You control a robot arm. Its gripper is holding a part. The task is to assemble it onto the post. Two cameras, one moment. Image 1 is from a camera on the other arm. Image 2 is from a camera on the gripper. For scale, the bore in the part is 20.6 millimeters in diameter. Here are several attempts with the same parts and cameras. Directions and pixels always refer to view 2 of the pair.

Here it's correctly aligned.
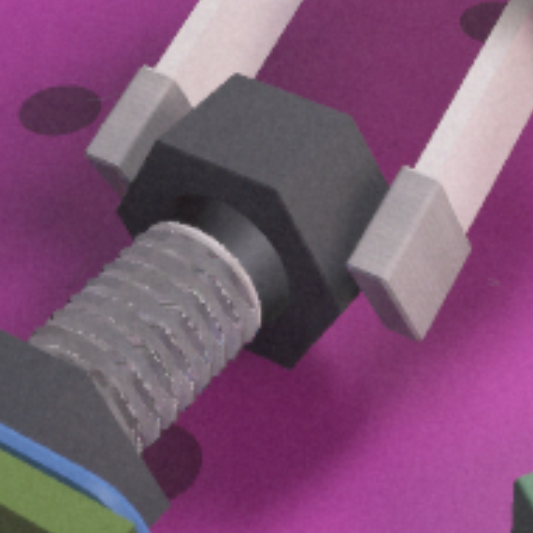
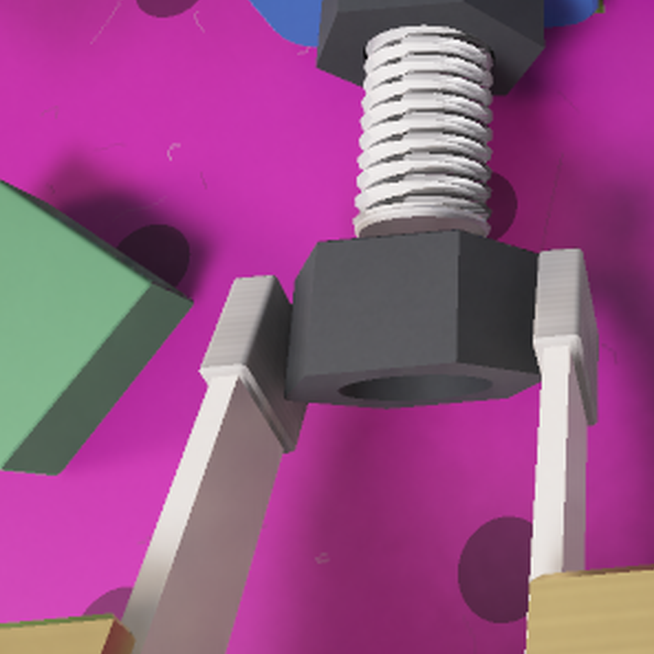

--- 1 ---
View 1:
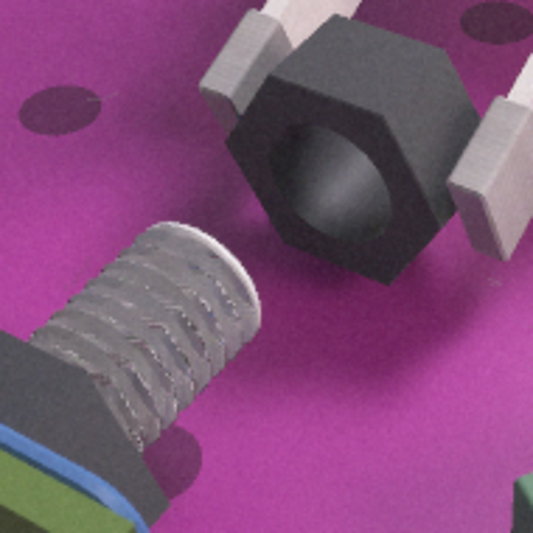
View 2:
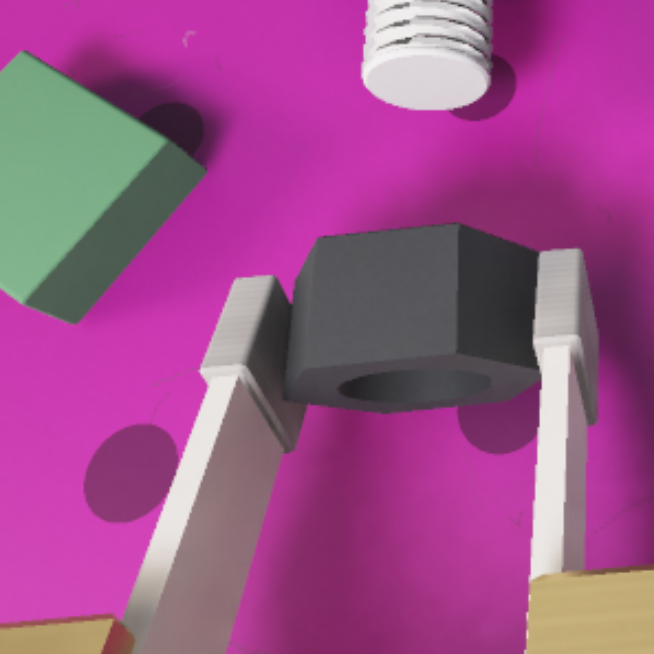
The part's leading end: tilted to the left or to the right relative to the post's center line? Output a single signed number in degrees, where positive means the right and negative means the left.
-1

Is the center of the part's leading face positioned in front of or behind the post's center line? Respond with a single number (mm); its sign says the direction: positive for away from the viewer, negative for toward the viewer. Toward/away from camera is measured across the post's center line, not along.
+4.0

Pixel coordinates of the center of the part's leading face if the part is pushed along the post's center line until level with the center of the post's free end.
(429, 96)

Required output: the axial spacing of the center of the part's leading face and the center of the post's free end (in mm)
27.9 mm

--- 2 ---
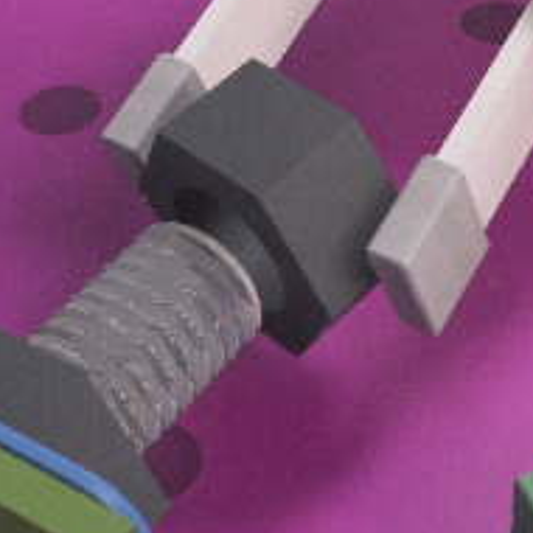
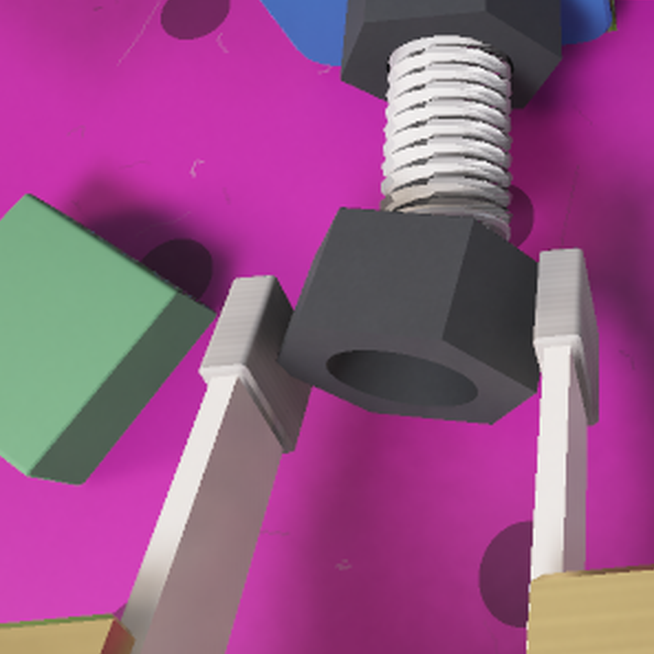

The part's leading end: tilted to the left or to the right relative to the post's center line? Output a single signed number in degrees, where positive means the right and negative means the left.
+13

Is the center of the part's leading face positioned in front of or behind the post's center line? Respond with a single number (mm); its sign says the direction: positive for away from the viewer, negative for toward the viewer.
-1.8

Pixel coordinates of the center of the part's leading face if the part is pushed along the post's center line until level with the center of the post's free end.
(436, 235)

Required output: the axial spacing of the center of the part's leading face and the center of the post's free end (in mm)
4.8 mm

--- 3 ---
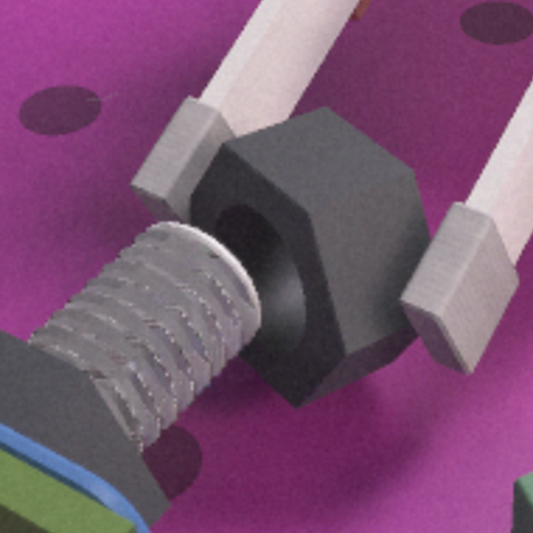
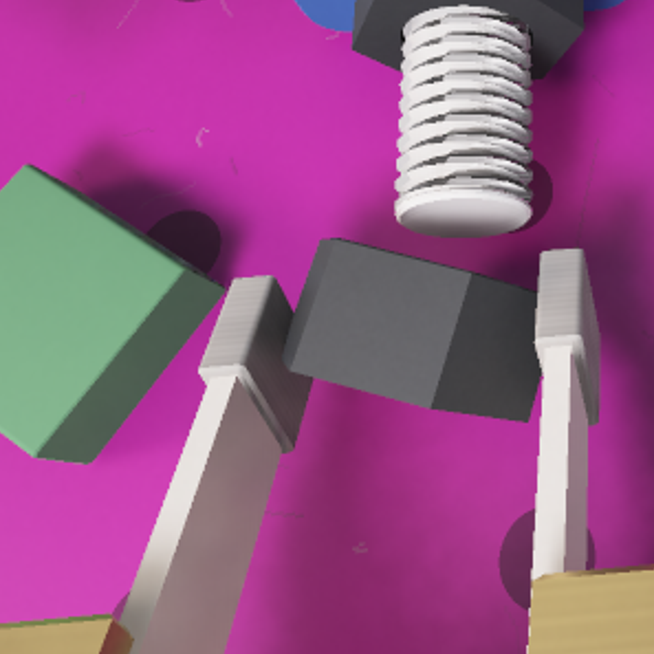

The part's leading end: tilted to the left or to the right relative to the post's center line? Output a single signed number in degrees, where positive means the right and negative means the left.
+16

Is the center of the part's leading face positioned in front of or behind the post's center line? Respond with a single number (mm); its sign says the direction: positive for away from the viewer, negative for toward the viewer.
+3.5

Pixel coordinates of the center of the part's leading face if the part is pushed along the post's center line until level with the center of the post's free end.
(440, 227)

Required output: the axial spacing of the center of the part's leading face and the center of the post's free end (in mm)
6.2 mm

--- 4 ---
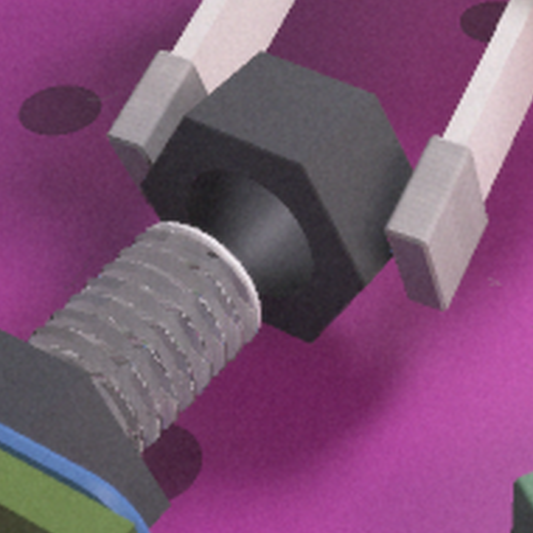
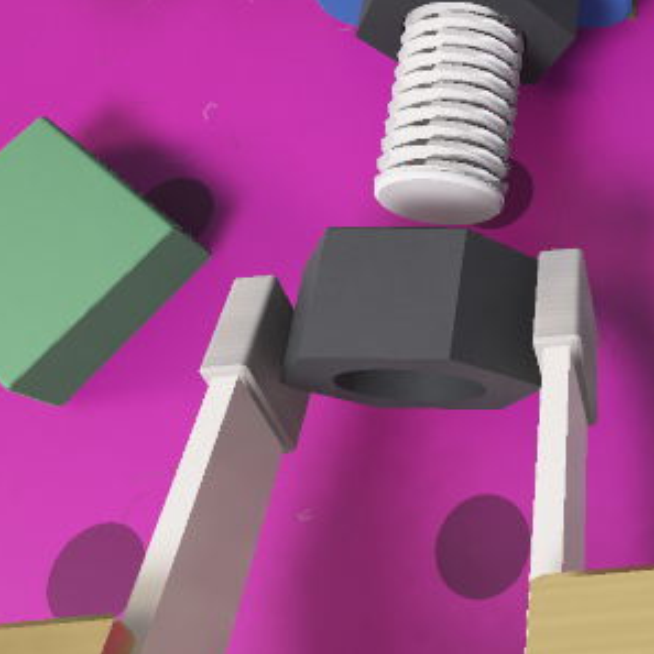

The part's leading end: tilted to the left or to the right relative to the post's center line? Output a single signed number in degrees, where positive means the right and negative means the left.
0

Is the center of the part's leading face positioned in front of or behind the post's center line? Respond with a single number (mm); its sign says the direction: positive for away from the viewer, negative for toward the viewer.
-0.2

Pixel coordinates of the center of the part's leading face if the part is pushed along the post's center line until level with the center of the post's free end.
(439, 202)

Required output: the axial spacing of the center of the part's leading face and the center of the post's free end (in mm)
9.9 mm
